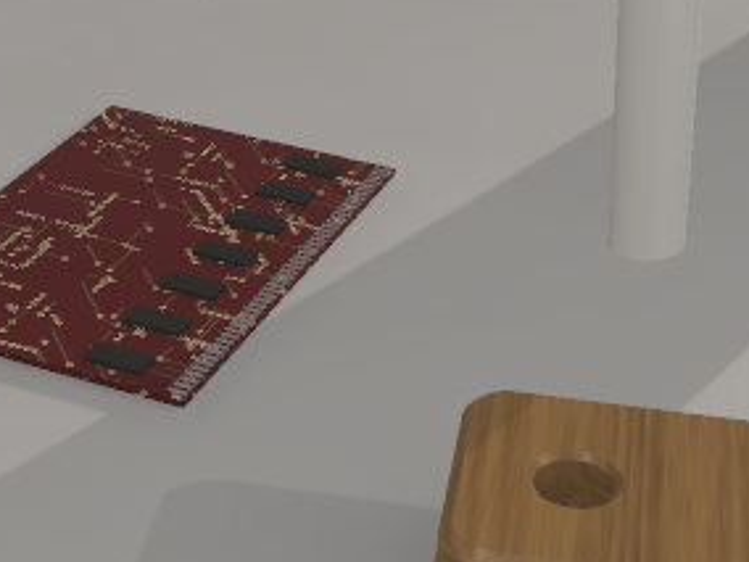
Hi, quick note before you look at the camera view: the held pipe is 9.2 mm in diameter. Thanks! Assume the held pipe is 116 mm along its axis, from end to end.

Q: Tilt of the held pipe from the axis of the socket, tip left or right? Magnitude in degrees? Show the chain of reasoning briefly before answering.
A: Tip at (646, 243)
20 mm back along its center line: (655, 85)
If it were straight, that would be at (673, 87)
The difference has a component of 17.9 px left
At about 8.8 px/mm, that's 17.9 / 8.8 = 2.0 mm
Its upper end leans asin(2.0 / 20) = 6° that way, so its tip points right
Answer: right, 6 degrees
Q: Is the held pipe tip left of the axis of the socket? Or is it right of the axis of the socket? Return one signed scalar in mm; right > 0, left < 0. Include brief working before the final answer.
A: Tip at (646, 243), socket at (575, 478)
Gap along the axis ≈ 37.0 mm
Pushed straight in, it lands at (604, 483)
Its miss has a component of 29.9 px right
Scale that way ≈ 7.36 px/mm
Offset = 29.9 / 7.36 = 4.1 mm
Answer: 4.1
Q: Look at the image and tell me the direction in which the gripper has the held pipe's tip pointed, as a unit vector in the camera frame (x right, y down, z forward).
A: [0.07, 0.79, 0.61]
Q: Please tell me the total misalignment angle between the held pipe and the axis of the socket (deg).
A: 6 degrees
